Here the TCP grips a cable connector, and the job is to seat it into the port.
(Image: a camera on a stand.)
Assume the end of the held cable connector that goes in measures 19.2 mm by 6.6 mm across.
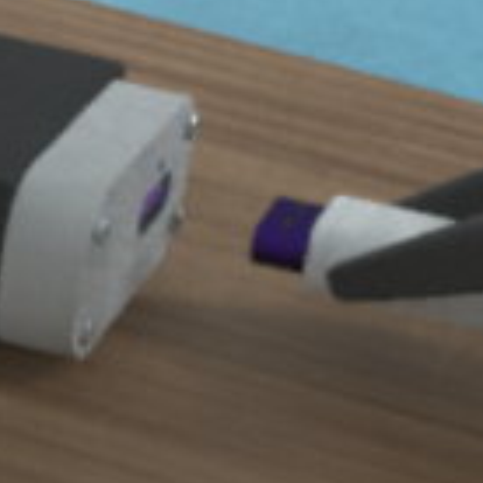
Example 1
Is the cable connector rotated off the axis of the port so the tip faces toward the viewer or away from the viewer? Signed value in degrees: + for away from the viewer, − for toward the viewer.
0.2
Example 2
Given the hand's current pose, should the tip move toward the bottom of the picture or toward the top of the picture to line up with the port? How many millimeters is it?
down, 0.1 mm
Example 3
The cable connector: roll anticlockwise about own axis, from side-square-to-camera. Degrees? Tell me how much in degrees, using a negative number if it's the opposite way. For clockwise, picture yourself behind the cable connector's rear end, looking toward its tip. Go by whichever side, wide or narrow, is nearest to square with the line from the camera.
20.2
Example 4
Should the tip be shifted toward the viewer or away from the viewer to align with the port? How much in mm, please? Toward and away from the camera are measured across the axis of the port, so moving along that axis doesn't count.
Unclear from this view: somewhere between 2.0 mm toward and 10.0 mm away. A closer look or another angle would help.
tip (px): [264, 228]
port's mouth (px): [154, 204]
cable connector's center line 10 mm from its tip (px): [327, 243]
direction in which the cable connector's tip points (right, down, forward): [-0.94, -0.21, 0.26]
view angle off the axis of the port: 79.3 degrees
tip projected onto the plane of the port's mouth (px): [154, 203]
